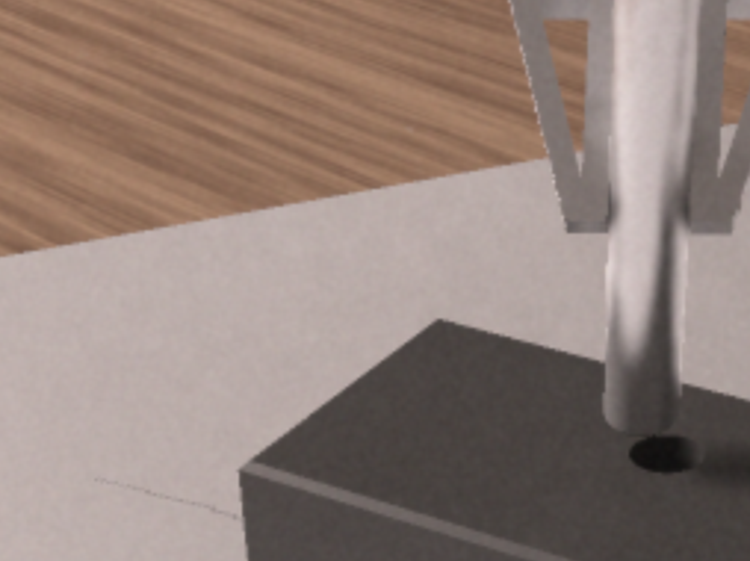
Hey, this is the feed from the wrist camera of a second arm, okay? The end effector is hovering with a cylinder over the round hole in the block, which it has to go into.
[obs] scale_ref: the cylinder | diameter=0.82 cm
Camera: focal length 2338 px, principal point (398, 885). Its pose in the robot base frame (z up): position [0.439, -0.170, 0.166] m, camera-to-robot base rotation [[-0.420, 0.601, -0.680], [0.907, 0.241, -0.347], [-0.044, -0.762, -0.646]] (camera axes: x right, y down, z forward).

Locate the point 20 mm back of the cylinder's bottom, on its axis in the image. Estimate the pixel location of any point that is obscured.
(647, 264)
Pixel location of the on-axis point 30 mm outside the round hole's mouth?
(675, 195)
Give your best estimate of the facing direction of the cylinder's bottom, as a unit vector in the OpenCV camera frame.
[0.05, 0.66, 0.75]
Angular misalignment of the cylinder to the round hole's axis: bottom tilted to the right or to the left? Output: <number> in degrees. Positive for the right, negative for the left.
-1
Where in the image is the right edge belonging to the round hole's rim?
(704, 454)
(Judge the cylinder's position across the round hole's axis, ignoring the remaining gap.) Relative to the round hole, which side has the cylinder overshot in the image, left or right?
Left
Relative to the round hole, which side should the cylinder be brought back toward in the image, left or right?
Right
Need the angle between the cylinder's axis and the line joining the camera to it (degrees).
52 deg
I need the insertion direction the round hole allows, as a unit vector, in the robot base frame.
[0.00, 0.00, -1.00]
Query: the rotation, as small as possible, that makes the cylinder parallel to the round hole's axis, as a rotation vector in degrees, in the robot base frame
[3, -8, 0]
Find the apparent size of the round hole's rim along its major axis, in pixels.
76 px
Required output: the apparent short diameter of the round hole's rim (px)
38 px
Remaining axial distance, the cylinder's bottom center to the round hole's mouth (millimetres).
4.2 mm
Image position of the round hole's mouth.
(666, 453)
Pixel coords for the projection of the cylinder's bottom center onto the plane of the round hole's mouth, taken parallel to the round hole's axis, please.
(640, 454)
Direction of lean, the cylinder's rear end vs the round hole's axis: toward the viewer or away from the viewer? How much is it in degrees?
toward, 8 deg
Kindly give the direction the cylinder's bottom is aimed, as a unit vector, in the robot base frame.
[-0.14, -0.06, -0.99]
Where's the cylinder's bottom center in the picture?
(641, 420)
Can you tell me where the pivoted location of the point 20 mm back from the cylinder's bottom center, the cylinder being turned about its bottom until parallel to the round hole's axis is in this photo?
(645, 249)
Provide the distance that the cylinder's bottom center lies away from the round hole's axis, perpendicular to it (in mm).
2.9 mm
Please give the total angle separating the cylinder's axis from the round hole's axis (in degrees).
9 deg
